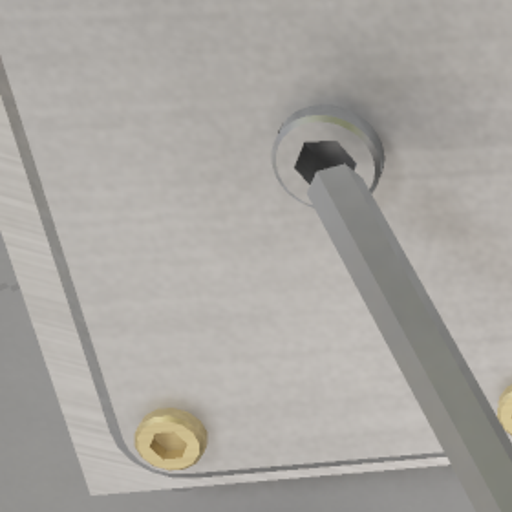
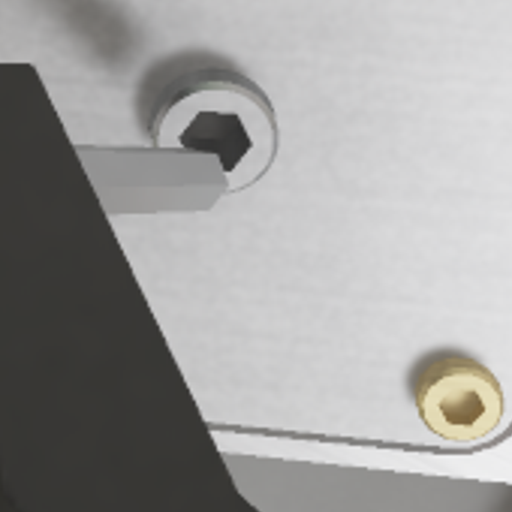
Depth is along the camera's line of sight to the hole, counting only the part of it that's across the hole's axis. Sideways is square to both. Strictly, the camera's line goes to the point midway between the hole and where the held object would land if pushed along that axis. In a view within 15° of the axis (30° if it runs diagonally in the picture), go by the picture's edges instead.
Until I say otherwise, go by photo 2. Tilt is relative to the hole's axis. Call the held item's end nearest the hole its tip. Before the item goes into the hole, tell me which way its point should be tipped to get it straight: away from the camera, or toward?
Toward
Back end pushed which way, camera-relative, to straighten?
Away from the camera.
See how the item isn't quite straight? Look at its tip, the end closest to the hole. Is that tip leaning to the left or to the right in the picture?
Right
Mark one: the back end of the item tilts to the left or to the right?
left
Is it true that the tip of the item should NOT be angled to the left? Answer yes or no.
no
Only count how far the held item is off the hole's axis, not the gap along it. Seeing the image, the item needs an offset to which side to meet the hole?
The right
